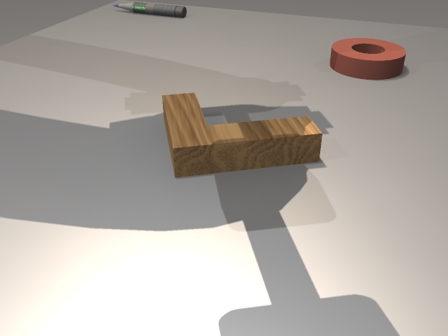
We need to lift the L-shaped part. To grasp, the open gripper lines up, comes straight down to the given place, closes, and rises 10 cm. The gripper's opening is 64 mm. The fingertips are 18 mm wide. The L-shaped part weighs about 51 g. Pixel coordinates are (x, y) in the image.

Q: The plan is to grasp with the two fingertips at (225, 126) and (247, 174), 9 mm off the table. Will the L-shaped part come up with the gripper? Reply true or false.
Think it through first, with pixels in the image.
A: Way in: clear.
The fingers overlap it by 12 mm from their tips.
Width at the pads: 25 mm
Once gripped, the pads press on it head-on.
Weight: about 51 g
Center of mass: (220, 136), 16 mm horizontally from the middle of where it's gripped
The pads can hold that.
Answer: true
